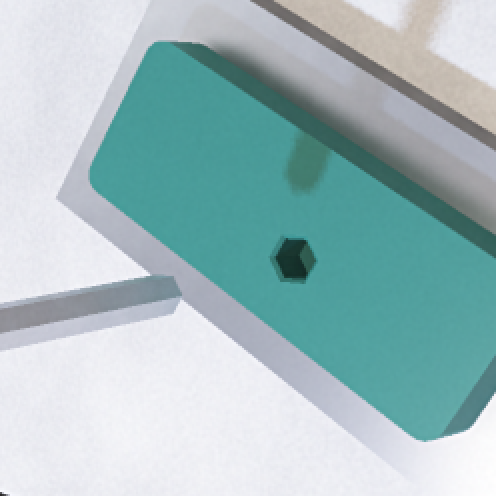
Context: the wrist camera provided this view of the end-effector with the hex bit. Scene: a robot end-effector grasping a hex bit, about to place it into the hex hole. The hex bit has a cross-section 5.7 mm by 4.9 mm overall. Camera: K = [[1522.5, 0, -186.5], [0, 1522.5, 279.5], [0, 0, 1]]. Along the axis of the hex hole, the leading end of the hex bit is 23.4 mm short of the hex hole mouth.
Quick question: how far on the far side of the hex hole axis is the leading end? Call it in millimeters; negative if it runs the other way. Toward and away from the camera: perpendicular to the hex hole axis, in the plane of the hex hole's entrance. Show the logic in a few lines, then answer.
Leading end at (165, 293), hex hole at (293, 259)
Gap along the axis ≈ 23.4 mm
Pushed straight in, it lands at (265, 282)
Its miss has a component of 30.3 px to the far side
Scale that way ≈ 6.43 px/mm
Offset = 30.3 / 6.43 = 4.7 mm
Final answer: +4.7

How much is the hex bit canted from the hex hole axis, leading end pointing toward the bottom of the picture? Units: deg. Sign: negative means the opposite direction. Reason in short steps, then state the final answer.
Leading end at (165, 293)
30 mm back along its center line: (12, 324)
If it were straight, that would be at (12, 311)
The difference has a component of 13.2 px toward the bottom of the picture
At about 8.6 px/mm, that's 13.2 / 8.6 = 1.5 mm
Its rear end leans asin(1.5 / 30) = 3° that way, so its leading end points toward the top of the picture
Final answer: -3

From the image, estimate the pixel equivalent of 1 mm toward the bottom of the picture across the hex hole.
7.3

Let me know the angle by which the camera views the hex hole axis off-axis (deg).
31

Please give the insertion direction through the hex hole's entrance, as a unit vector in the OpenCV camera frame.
[0.75, -0.06, 0.66]

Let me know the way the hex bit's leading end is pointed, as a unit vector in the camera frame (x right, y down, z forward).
[0.75, -0.11, 0.66]

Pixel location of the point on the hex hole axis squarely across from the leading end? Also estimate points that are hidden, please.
(194, 268)
